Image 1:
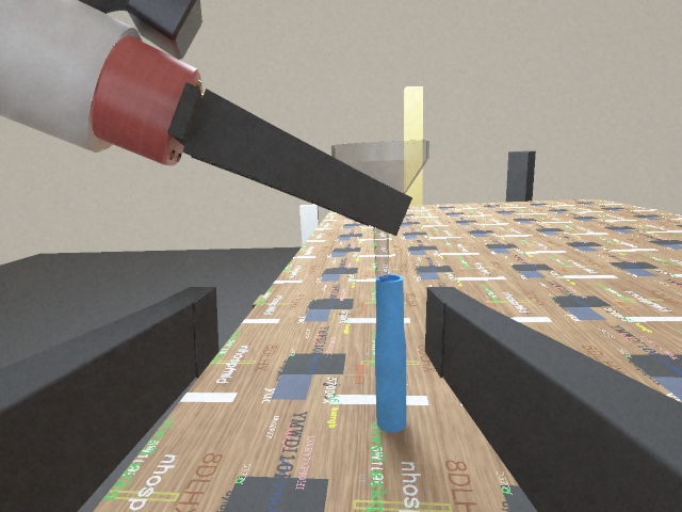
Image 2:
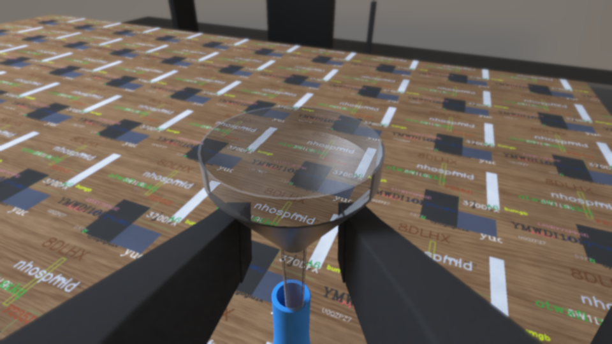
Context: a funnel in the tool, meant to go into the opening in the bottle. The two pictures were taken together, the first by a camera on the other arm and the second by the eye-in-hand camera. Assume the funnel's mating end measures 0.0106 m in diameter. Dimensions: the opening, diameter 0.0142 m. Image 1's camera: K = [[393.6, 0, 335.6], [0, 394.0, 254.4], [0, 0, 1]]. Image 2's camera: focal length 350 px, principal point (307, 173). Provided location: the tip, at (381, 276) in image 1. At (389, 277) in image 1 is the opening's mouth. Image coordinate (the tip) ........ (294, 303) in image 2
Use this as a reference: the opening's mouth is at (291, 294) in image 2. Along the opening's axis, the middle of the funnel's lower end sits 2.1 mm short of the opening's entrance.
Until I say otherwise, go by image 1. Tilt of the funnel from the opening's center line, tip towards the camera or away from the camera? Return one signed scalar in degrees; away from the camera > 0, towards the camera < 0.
0
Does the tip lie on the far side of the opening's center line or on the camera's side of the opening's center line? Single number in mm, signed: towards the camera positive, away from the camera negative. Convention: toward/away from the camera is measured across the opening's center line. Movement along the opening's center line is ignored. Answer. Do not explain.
4
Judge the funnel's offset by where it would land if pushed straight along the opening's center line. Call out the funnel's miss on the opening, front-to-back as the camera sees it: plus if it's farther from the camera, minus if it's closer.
-4 mm
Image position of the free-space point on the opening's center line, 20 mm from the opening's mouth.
(388, 248)
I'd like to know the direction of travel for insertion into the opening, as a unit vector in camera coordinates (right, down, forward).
[0.05, 0.97, 0.24]
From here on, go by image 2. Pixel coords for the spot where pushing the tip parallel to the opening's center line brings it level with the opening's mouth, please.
(294, 306)
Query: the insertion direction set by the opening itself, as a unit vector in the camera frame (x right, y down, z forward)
[-0.02, 0.82, 0.57]
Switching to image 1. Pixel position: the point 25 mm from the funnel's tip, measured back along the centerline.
(381, 239)
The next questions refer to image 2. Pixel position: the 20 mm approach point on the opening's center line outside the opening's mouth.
(290, 266)
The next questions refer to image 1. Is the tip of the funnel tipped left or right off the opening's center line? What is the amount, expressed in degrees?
0°
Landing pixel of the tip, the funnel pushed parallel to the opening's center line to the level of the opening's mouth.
(382, 279)
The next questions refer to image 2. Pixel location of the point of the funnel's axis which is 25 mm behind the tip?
(294, 266)
